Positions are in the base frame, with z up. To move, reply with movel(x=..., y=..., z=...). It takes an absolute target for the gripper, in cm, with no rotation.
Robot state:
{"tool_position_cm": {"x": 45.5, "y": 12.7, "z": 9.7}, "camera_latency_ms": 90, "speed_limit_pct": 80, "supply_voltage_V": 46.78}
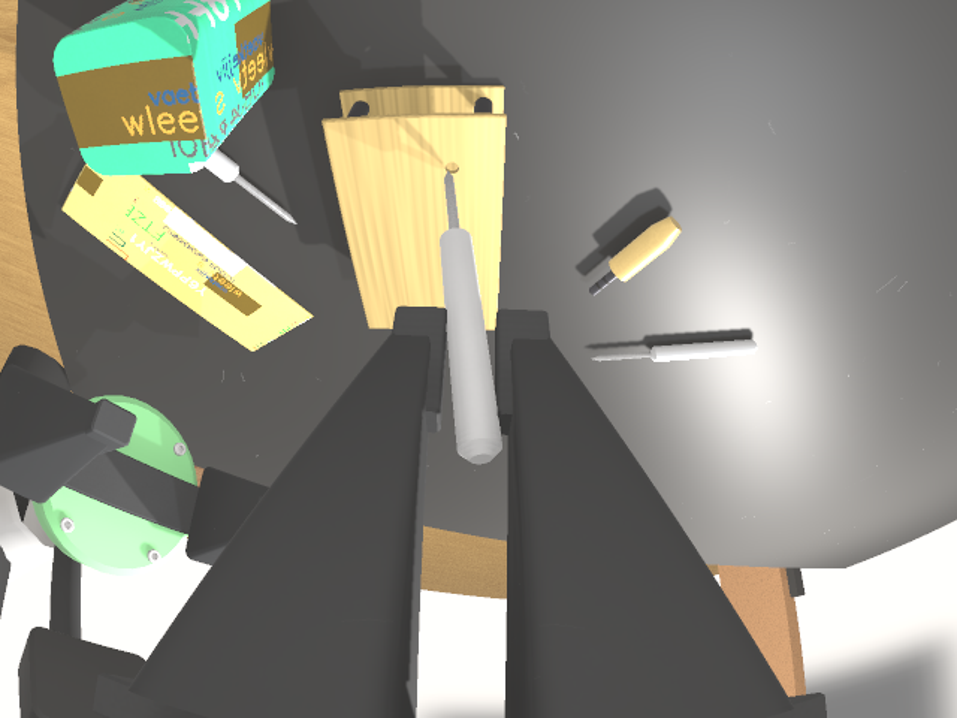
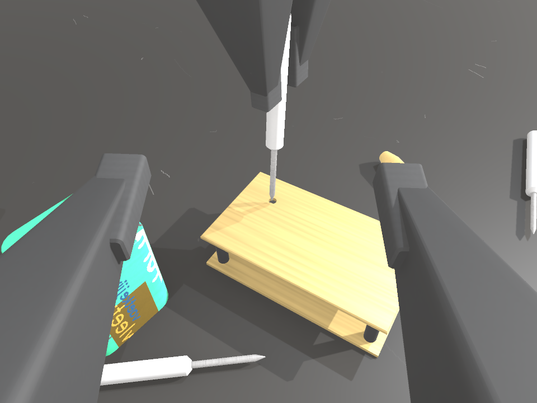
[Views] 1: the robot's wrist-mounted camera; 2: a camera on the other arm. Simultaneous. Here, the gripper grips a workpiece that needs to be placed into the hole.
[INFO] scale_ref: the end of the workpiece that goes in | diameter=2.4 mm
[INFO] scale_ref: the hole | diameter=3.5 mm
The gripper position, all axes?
{"x": 45.5, "y": 12.7, "z": 9.7}
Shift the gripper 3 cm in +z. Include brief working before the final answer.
Now at {"x": 45.5, "y": 12.7, "z": 9.7}
Move by {"x": 0.0, "y": 0.0, "z": 3.0}
x: 45.5 + 0.0 = 45.5
y: 12.7 + 0.0 = 12.7
z: 9.7 + 3.0 = 12.7
=> movel(x=45.5, y=12.7, z=12.7)
